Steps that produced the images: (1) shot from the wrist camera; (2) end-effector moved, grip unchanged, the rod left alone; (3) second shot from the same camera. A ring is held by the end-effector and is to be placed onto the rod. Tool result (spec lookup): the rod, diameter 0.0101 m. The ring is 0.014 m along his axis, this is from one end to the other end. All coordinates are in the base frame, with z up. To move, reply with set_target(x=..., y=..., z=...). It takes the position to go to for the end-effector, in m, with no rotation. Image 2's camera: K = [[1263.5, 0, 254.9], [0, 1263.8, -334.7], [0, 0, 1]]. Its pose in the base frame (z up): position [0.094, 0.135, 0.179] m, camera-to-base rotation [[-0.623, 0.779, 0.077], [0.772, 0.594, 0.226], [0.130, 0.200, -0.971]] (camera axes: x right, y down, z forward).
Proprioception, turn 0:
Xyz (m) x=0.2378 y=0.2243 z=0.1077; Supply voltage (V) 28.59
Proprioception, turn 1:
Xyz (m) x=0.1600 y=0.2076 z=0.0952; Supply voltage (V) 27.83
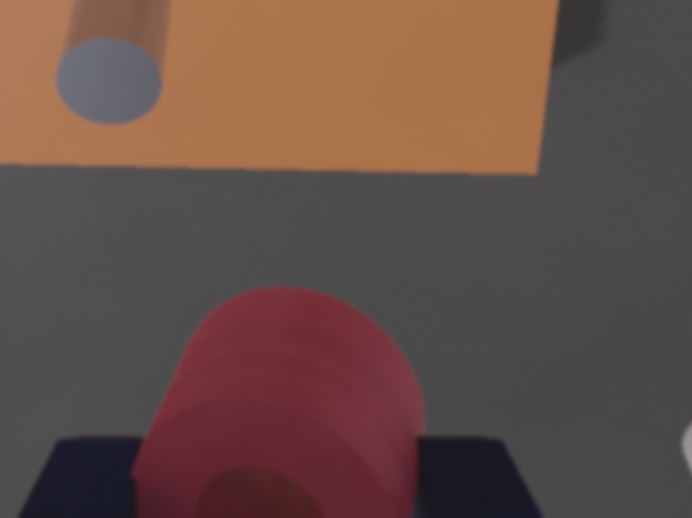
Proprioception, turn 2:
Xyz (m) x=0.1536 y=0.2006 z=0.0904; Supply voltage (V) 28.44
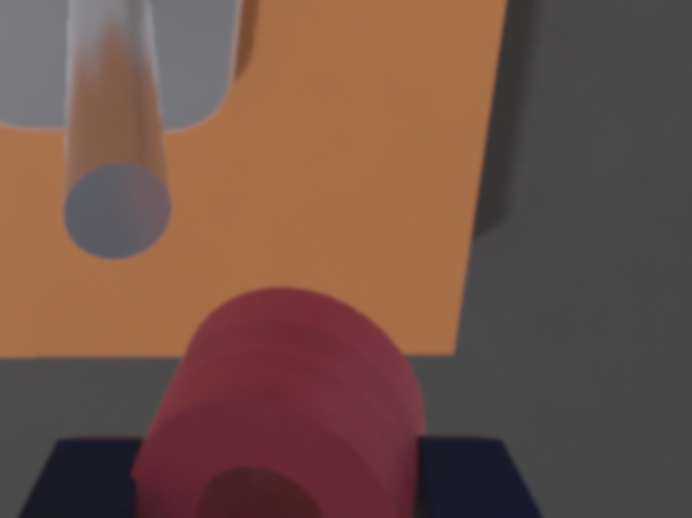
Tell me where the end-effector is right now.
x=0.1536 y=0.2006 z=0.0904
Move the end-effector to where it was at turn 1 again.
set_target(x=0.1600, y=0.2076, z=0.0952)
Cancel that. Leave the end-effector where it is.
set_target(x=0.1536, y=0.2006, z=0.0904)
